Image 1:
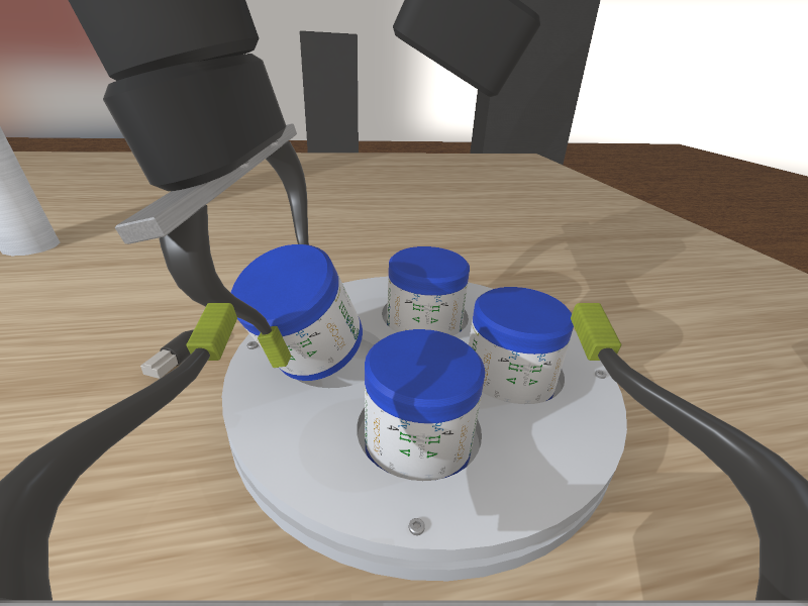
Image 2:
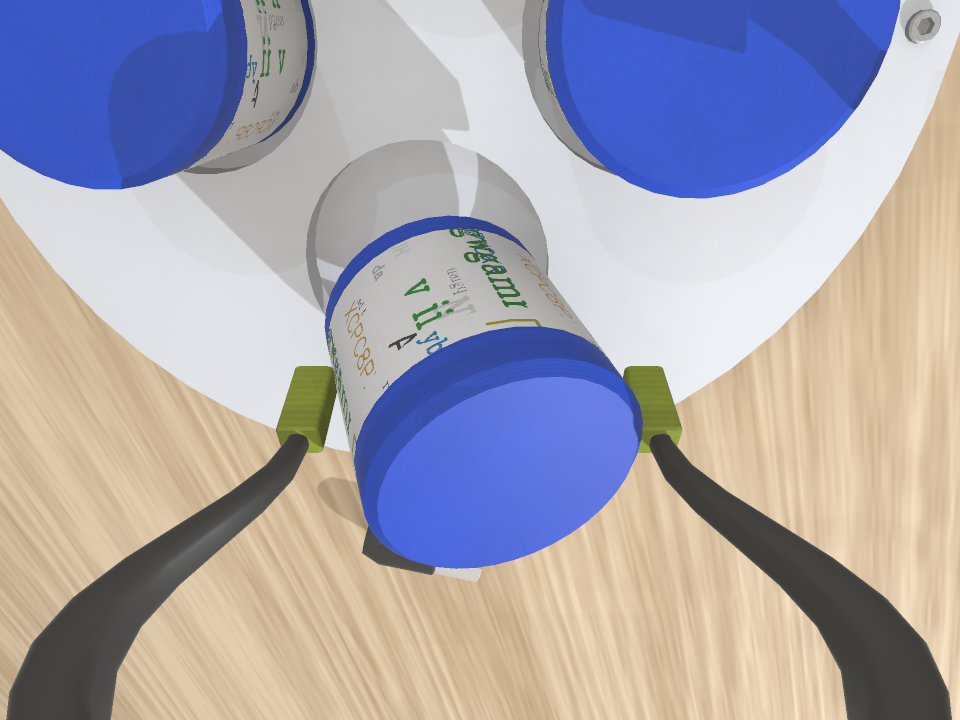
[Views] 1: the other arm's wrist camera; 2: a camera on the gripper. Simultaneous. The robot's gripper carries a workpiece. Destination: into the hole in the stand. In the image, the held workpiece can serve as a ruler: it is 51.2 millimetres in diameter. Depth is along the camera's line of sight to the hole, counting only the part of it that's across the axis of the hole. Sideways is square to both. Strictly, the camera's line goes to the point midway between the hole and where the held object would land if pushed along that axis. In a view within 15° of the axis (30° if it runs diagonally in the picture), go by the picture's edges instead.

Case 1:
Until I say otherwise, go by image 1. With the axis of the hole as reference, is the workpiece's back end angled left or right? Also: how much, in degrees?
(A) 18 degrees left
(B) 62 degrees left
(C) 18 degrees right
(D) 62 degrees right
A
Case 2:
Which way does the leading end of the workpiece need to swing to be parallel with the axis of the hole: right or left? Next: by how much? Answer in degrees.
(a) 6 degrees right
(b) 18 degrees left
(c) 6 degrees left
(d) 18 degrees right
b
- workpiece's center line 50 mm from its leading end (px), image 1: (281, 283)
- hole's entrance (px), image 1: (335, 353)
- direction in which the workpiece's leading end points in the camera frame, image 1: [0.21, 0.62, 0.76]
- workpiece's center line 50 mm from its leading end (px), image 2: (508, 472)
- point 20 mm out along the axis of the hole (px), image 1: (334, 324)
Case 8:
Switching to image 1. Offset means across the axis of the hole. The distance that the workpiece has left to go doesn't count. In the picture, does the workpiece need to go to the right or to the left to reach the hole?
It needs to go to the right.
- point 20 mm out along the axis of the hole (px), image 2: (414, 296)
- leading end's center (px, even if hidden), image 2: (436, 314)
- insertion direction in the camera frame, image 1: [-0.04, 0.86, 0.51]
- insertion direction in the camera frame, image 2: [0.05, -0.44, 0.89]
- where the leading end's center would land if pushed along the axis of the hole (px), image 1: (320, 355)
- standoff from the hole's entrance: 10.0 mm
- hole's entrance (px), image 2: (426, 267)
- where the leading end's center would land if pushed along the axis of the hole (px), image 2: (440, 299)
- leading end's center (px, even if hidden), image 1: (319, 341)
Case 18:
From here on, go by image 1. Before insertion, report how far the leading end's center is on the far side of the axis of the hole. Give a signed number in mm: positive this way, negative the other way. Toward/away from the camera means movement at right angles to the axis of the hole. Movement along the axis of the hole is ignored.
-1.1
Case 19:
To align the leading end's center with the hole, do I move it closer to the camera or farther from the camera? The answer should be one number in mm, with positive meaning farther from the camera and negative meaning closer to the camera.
1.1
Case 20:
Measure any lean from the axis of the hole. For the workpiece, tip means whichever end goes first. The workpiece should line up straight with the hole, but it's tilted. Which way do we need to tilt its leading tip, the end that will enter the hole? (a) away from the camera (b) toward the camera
b
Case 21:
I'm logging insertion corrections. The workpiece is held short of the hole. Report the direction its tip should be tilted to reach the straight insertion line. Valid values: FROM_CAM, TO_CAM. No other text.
TO_CAM
